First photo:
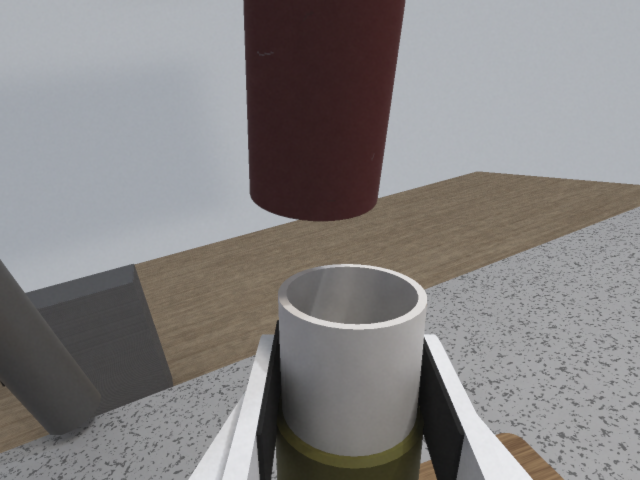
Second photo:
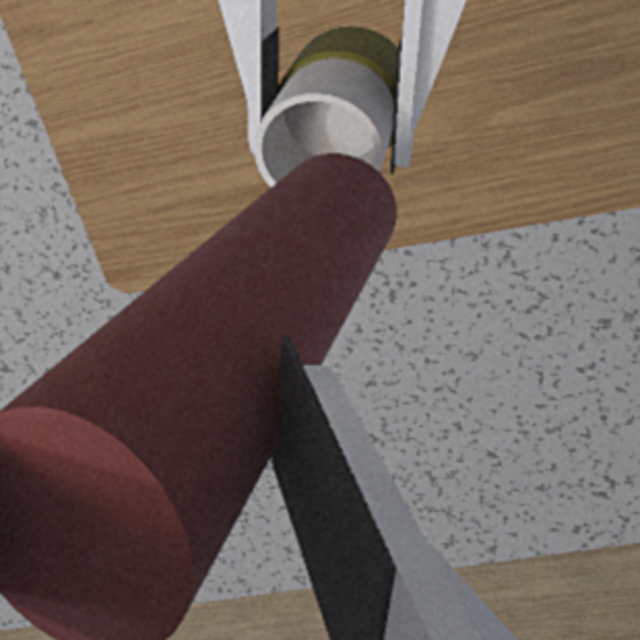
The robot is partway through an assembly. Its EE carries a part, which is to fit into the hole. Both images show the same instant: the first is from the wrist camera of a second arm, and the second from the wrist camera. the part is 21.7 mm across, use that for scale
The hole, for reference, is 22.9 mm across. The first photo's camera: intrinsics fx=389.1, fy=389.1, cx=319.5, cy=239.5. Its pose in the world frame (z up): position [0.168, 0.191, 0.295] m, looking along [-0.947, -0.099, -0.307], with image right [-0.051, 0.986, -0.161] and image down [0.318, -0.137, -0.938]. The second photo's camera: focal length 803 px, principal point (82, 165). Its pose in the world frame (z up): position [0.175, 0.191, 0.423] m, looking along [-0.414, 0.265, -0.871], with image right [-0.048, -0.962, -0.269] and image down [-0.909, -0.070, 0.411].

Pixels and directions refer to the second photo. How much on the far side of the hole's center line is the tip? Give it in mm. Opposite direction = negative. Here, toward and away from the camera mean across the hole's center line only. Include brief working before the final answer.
The second photo: tip at (335, 209), hole at (316, 153)
The first photo: tip at (314, 192), hole at (351, 290)
Let g be the gap along the axis, d the offset away from the second photo's camera, and s the offset to the right in the second photo
s ≈ 7.4 mm
In the second photo it looks 8.2 mm out along the axis: 0.43 g + 0.9 d - 0.05 s = 8.2
In the first photo it looks 16.5 mm out along the axis: 0.9 g + 0.42 d + 0.1 s = 16.5
Solving: g = 16.8 mm, d = 1.5 mm
Answer: +1.5
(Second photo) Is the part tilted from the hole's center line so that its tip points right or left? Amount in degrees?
Right, 7°
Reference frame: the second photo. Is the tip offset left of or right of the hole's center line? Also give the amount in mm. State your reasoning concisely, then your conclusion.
Tip at (335, 209), hole at (316, 153)
Gap along the axis ≈ 16.7 mm
Pushed straight in, it lands at (349, 172)
Its miss has a component of 37.7 px right
Scale that way ≈ 5.07 px/mm
Offset = 37.7 / 5.07 = 7.4 mm
Answer: Right, 7.4 mm
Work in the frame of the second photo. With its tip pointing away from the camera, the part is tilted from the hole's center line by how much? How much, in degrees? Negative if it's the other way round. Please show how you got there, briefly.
Tip at (335, 209)
50 mm back along its center line: (256, 304)
If it were straight, that would be at (275, 374)
The difference has a component of 49.9 px closer to the camera
At about 5.79 px/mm, that's 49.9 / 5.79 = 8.6 mm
Its rear end leans asin(8.6 / 50) = 10° that way, so its tip points farther from the camera
Answer: +10
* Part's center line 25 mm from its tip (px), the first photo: (322, 27)
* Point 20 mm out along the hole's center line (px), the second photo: (296, 195)
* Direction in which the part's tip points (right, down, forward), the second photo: [0.48, -0.21, 0.85]
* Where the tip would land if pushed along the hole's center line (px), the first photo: (314, 282)
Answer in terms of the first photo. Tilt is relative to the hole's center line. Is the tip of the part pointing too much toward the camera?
No
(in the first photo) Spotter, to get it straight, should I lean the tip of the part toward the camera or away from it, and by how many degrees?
Toward the camera, 11°
